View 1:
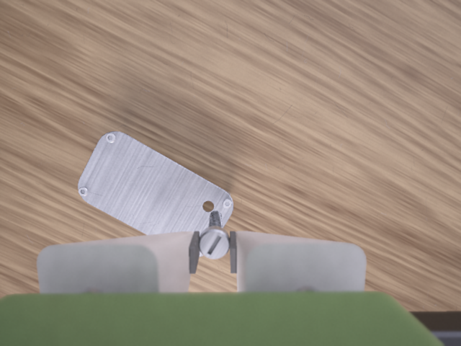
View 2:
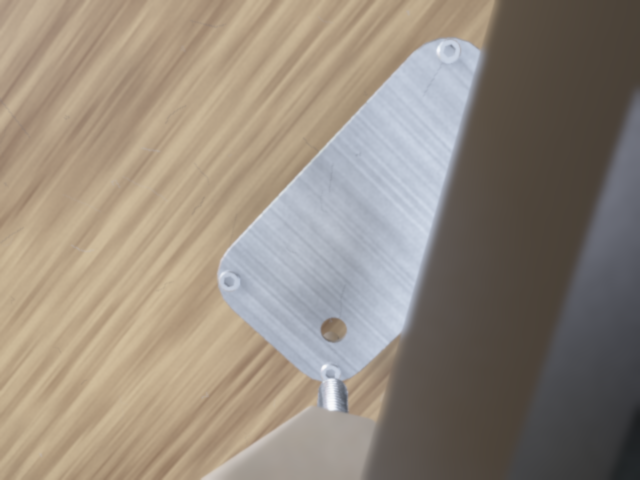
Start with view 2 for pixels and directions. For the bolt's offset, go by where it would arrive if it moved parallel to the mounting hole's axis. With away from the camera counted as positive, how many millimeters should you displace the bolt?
-4.9 mm
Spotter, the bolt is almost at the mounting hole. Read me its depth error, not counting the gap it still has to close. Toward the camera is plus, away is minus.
-4.9 mm
